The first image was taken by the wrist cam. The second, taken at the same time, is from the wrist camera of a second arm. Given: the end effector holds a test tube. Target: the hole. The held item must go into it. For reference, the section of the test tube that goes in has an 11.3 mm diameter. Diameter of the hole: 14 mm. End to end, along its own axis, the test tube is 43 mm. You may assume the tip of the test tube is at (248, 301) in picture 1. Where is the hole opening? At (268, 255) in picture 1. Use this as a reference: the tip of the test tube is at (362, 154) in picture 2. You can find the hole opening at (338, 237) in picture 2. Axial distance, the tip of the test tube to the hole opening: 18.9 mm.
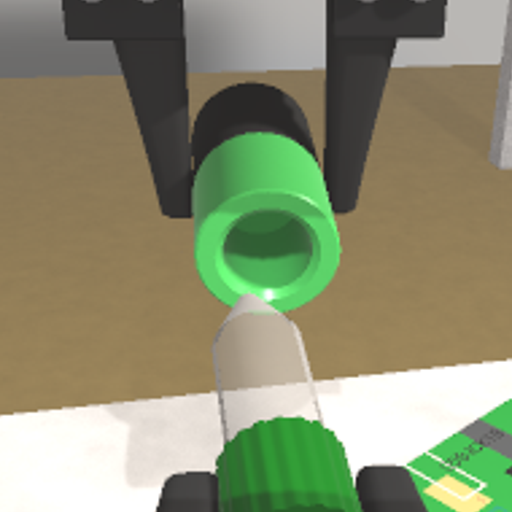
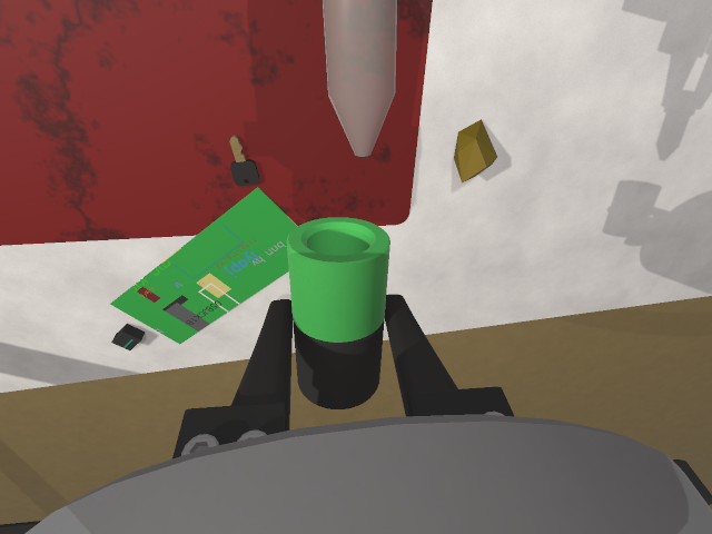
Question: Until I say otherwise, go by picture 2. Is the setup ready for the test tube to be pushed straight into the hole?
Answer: Not yet. Swing the test tube's tail end 3° to the right, pivoting on its tip. Shift the test tube 4.6 mm to the left and 4.0 mm away from the viewer. Then slide it straight in.
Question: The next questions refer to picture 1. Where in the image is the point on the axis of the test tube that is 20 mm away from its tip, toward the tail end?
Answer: (267, 398)
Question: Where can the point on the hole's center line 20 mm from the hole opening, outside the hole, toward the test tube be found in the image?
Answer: (279, 332)
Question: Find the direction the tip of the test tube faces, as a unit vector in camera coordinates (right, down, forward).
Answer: [-0.16, -0.62, 0.77]
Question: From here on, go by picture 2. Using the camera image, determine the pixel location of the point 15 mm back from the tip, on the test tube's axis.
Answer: (361, 61)
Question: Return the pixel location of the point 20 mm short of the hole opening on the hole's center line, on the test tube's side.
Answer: (338, 143)
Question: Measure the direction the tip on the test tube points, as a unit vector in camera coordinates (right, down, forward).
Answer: [0.04, 0.86, 0.50]
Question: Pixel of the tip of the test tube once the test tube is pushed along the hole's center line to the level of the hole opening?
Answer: (359, 246)
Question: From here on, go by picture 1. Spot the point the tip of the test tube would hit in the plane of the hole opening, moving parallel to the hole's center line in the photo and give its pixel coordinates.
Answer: (240, 231)
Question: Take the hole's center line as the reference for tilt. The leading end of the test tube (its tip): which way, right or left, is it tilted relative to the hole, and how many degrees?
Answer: Left, 3°
